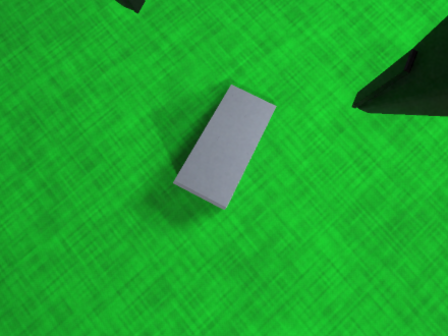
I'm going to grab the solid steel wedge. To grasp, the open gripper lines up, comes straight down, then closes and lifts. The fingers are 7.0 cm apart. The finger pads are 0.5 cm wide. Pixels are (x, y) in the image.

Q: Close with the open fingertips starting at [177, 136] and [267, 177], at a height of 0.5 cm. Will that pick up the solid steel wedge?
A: Yes
